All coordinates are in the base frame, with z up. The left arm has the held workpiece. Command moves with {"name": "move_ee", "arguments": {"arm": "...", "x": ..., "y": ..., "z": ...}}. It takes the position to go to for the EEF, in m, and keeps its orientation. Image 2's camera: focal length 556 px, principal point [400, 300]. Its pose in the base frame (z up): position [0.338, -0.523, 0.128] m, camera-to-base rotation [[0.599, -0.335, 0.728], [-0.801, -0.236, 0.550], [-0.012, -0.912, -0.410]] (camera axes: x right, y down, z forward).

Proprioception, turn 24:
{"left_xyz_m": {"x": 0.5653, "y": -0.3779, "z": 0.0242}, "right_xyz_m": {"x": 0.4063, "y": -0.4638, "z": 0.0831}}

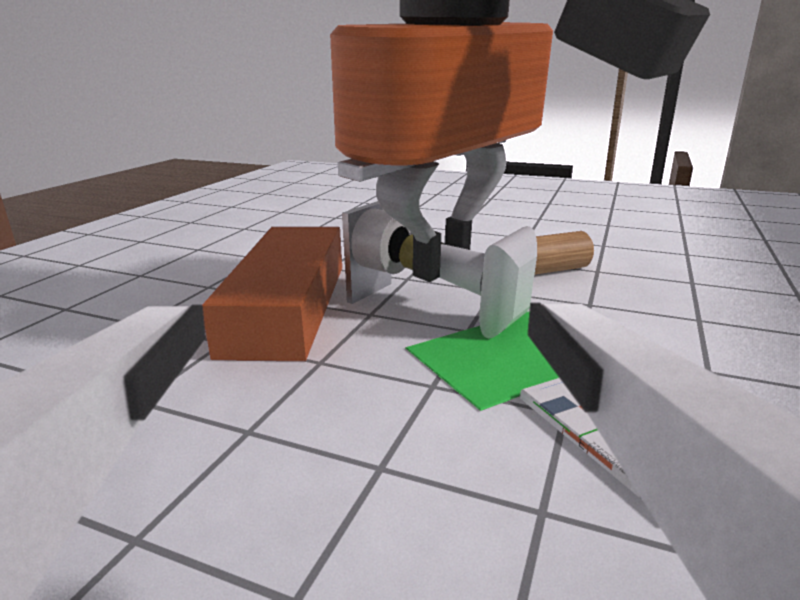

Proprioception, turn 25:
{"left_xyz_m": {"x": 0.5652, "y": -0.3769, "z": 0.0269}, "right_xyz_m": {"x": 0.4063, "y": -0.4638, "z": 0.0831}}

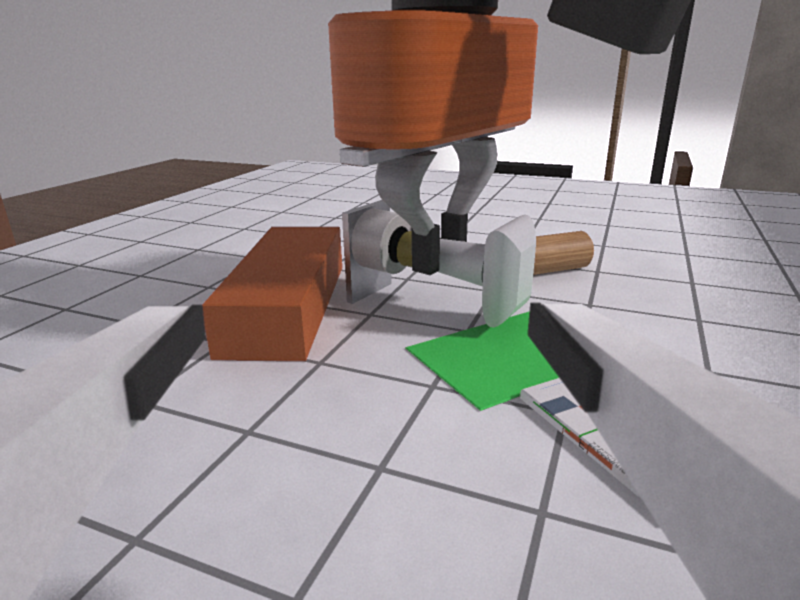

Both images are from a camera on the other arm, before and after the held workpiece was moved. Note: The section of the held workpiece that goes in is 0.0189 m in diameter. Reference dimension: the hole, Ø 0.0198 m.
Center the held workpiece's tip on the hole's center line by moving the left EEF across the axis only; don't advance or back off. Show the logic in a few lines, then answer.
Now at {"x": 0.5652, "y": -0.3769, "z": 0.0269}
Move by {"x": -0.0021, "y": 0.0000, "z": 0.0020}
x: 0.5652 - 0.0021 = 0.5631
y: -0.3769 + 0.0000 = -0.3769
z: 0.0269 + 0.0020 = 0.0289
=> {"name": "move_ee", "arguments": {"arm": "left", "x": 0.5631, "y": -0.3769, "z": 0.0289}}
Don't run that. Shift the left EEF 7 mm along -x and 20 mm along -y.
{"name": "move_ee", "arguments": {"arm": "left", "x": 0.5582, "y": -0.3969, "z": 0.0269}}
